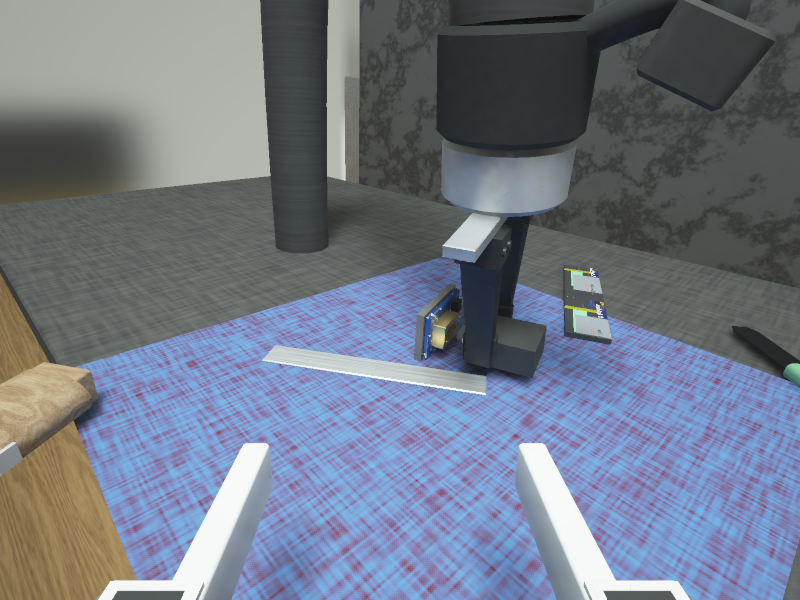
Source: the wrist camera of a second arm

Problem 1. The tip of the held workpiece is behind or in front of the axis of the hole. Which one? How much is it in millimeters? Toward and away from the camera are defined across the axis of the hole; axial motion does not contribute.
Can't tell exactly from this view: probably between 11.0 mm in front and 0.0 mm. I'd look again from closer, or from another side.
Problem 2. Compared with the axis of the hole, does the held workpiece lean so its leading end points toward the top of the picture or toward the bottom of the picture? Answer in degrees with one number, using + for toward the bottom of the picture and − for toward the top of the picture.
1.2
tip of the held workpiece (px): (460, 332)
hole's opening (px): (451, 330)
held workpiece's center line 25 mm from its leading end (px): (497, 341)
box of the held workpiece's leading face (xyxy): [456, 324, 463, 339]
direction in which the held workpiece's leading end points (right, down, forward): [-0.88, -0.20, 0.44]
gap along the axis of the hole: 6.5 mm
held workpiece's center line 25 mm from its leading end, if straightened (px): (497, 342)
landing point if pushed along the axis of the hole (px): (451, 329)
